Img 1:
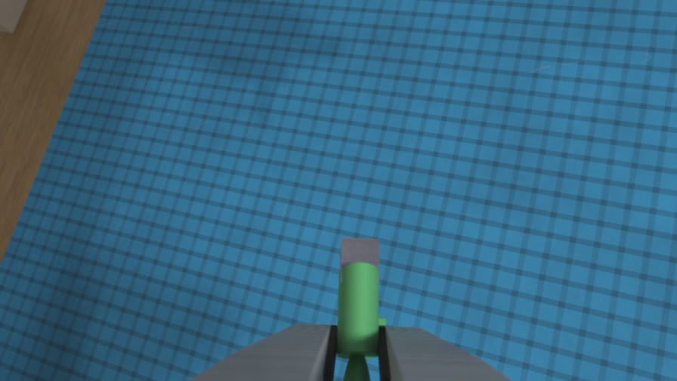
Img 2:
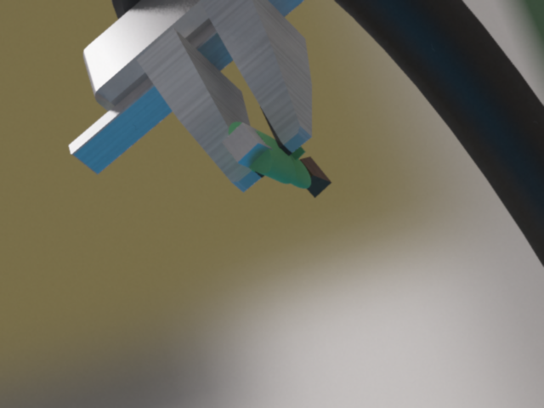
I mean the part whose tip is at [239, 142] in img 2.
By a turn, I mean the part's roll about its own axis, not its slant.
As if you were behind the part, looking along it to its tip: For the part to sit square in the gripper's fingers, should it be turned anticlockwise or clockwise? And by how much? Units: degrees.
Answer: anticlockwise, 4°

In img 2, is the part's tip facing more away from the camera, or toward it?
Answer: toward

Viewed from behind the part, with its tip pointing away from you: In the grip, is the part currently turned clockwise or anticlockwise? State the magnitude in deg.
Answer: clockwise, 4°
